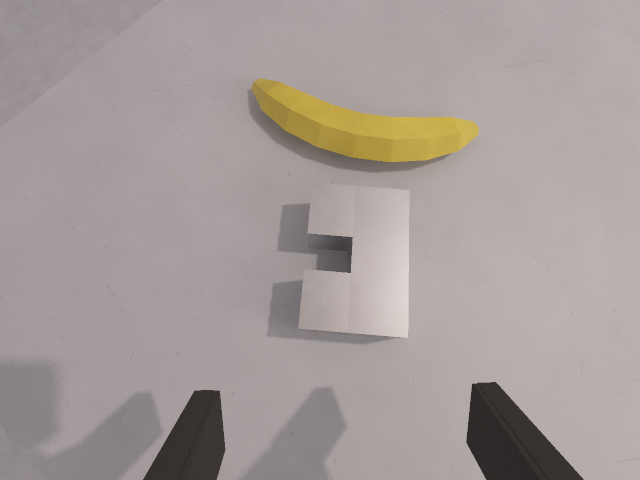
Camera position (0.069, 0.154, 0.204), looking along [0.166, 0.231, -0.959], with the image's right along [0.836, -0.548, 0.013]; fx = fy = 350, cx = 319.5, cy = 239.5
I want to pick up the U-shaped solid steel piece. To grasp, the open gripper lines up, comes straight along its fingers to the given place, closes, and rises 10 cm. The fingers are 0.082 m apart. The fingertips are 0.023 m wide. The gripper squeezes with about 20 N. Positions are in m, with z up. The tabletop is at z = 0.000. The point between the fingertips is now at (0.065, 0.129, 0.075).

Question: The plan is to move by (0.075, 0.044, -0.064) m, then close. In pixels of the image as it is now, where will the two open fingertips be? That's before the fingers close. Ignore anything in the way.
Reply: (329, 245) and (471, 242)

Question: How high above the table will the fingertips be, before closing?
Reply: 0.011 m

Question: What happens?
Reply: A finger hits the U-shaped solid steel piece on the way in.

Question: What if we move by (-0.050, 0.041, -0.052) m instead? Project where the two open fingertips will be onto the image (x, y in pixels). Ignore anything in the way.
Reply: (116, 381) and (289, 376)

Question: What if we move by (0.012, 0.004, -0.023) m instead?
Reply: (257, 380) and (459, 375)

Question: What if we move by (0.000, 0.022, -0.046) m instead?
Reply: (225, 356) and (397, 351)

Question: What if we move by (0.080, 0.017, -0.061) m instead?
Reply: (364, 278) and (512, 275)

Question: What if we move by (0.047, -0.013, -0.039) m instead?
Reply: (350, 364) and (529, 360)

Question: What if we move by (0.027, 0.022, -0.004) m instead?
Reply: (261, 319) and (480, 314)

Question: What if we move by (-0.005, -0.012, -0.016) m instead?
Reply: (238, 449) and (462, 442)

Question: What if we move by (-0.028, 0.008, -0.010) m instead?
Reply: (147, 441) and (380, 434)
